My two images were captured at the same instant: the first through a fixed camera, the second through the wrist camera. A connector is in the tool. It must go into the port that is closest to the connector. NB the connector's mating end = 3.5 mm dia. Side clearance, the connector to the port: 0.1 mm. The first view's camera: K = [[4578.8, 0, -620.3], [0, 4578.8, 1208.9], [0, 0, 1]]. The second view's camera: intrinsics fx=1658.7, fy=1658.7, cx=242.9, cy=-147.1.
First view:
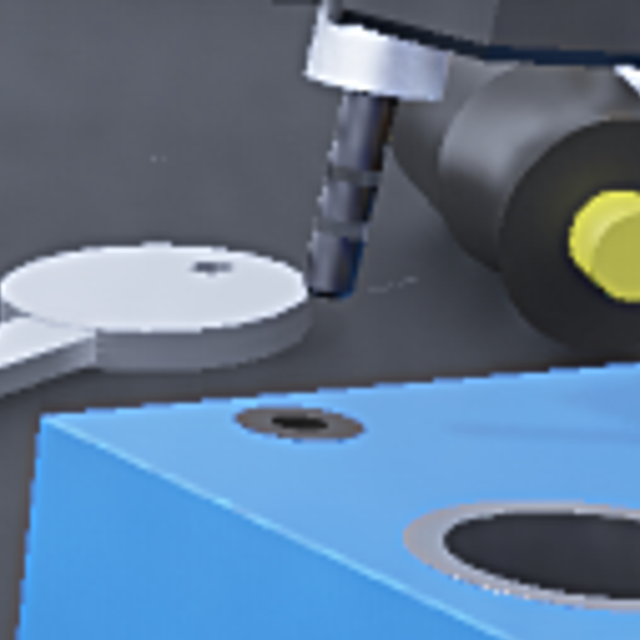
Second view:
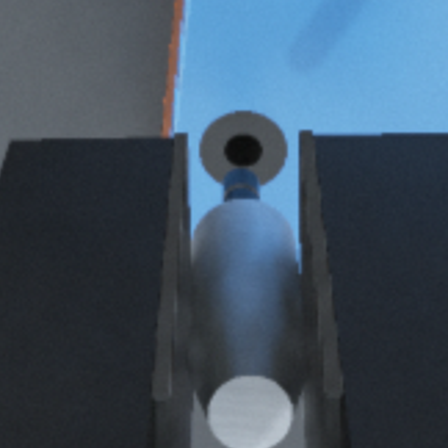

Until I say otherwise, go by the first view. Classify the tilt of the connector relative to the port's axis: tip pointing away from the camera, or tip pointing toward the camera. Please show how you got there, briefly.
Tip at x=326, y=295
10 mm back along its center line: x=360, y=146
If it were straight, that would be at x=345, y=145
The difference has a component of 2.3 px away from the camera
At about 2.98 px/mm, that's 2.3 / 2.98 = 0.8 mm
Its back end leans asin(0.8 / 10) = 5° that way, so its tip points toward the camera
Answer: toward

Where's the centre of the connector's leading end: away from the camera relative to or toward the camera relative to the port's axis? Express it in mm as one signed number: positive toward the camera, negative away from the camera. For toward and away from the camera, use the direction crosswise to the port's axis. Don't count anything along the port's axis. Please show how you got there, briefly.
The first view: tip at x=326, y=295, port at x=299, y=423
The second view: tip at x=240, y=183, port at x=243, y=150
Let g be the gap along the axis, d the offset away from the first view's camera, and s the offset to the right in the first view
s ≈ 0.7 mm
In the first view it looks 8.6 mm out along the axis: 0.97 g + 0.25 d = 8.6
In the second view it looks 3.0 mm out along the axis: 0.48 g - 0.61 d - 0.63 s = 3.0
Solving: g = 8.6 mm, d = 1.1 mm
Answer: -1.1

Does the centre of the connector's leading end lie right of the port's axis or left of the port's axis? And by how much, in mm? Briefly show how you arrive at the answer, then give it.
Tip at x=326, y=295, port at x=299, y=423
Gap along the axis ≈ 8.6 mm
Pushed straight in, it lands at x=309, y=420
Its miss has a component of 10.1 px right
Scale that way ≈ 14.99 px/mm
Offset = 10.1 / 14.99 = 0.7 mm
Answer: right, 0.7 mm

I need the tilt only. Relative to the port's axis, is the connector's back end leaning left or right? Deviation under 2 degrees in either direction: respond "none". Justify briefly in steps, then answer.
Tip at x=326, y=295
10 mm back along its center line: x=360, y=146
If it were straight, that would be at x=345, y=145
The difference has a component of 14.7 px right
At about 15.35 px/mm, that's 14.7 / 15.35 = 1.0 mm
Its back end leans asin(1.0 / 10) = 6° that way, so its tip points left
Answer: right
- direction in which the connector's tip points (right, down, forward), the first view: [-0.15, 0.92, 0.36]
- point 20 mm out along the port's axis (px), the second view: x=245, y=262
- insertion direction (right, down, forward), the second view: [-0.01, -0.32, 0.95]
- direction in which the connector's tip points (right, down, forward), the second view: [-0.02, -0.20, 0.98]
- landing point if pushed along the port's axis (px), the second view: x=239, y=139

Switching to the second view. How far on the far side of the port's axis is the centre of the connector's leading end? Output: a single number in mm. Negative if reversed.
-1.2
